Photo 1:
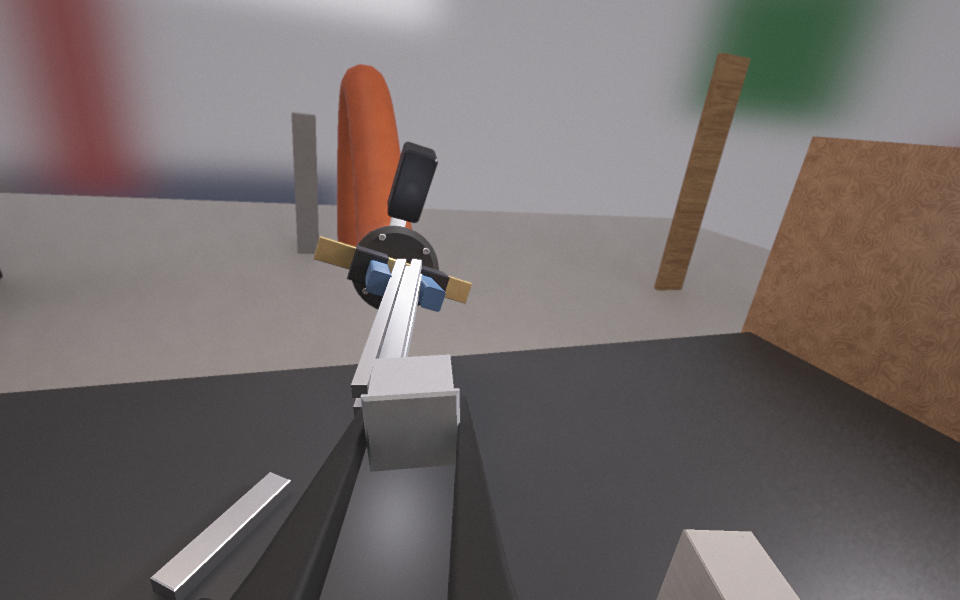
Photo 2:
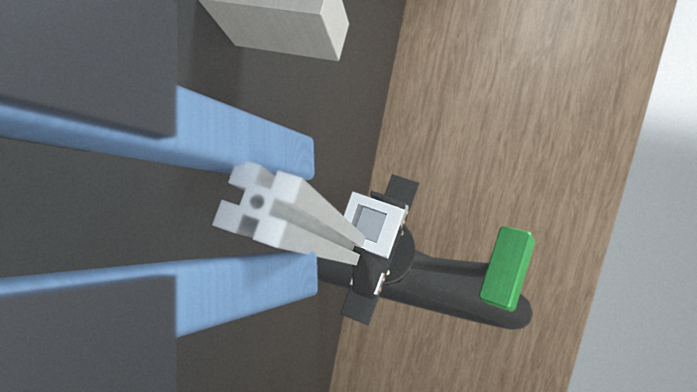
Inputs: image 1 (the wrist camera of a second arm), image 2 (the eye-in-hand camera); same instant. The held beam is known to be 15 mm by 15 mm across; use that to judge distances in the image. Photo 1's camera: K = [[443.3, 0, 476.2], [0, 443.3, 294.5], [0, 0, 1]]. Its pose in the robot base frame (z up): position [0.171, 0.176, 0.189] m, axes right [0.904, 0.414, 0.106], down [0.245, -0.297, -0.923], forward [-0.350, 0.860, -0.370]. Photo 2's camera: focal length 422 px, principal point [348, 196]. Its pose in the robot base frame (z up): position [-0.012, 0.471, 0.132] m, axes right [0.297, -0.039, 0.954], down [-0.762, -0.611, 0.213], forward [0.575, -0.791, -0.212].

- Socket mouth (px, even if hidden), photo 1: [414, 387]
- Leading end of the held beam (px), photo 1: [374, 402]
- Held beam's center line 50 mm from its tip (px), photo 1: [392, 334]
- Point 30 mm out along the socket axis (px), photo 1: [416, 345]
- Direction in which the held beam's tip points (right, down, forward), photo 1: [0.04, 0.41, -0.91]
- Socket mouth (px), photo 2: [367, 223]
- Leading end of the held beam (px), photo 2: [347, 246]
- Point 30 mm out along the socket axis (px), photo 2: [358, 218]
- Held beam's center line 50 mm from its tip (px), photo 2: [329, 237]
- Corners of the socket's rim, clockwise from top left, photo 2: [358, 203], [387, 213], [376, 243], [347, 232]
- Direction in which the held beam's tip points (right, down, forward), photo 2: [0.14, 0.19, 0.97]
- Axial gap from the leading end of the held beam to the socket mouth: 0.7 mm
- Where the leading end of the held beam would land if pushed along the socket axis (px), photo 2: [347, 246]
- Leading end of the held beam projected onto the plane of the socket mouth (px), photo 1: [373, 403]
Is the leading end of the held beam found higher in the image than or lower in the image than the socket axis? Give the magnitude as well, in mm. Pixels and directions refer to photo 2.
Lower, 11.8 mm
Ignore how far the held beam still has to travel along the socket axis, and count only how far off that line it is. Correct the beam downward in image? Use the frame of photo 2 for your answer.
No
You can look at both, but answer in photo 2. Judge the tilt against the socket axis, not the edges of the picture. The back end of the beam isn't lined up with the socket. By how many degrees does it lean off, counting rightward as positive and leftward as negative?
+1.7°
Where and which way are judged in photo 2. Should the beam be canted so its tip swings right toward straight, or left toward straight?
Right
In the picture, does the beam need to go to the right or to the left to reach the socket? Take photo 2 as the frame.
It needs to go to the right.
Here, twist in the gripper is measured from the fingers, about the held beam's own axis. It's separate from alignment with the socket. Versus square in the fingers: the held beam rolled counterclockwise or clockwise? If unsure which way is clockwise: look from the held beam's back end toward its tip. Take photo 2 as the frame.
Clockwise
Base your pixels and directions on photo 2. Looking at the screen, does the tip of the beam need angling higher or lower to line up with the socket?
Higher
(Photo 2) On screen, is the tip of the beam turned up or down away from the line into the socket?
down
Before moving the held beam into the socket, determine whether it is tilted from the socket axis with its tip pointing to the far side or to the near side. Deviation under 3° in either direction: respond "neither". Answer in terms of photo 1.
neither
